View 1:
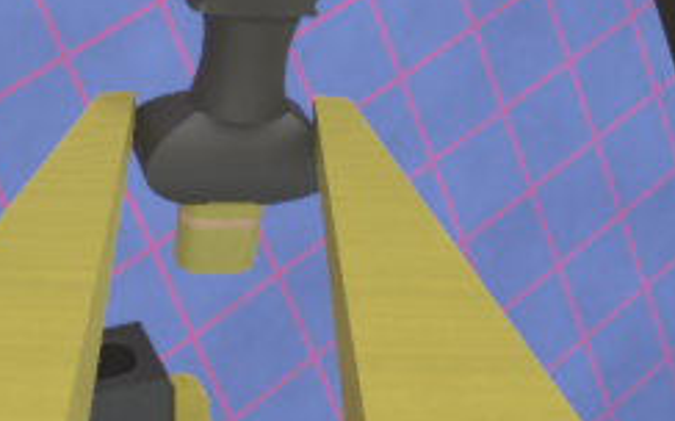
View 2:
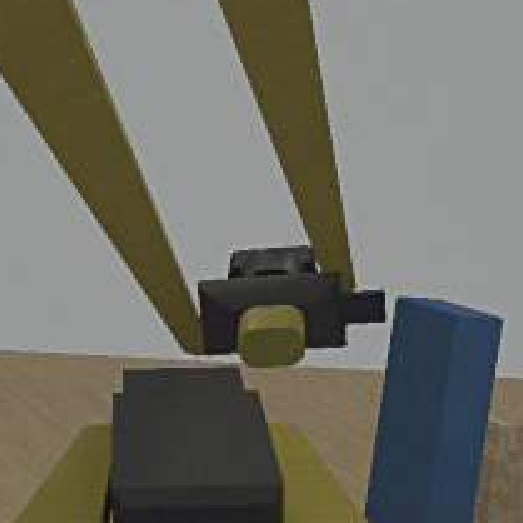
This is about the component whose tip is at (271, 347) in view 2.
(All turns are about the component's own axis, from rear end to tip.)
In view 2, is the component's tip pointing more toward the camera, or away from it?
toward
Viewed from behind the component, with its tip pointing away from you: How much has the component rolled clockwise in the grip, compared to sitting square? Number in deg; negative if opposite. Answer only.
-15.7
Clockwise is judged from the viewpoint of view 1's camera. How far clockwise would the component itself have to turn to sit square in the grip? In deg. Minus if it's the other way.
15.7
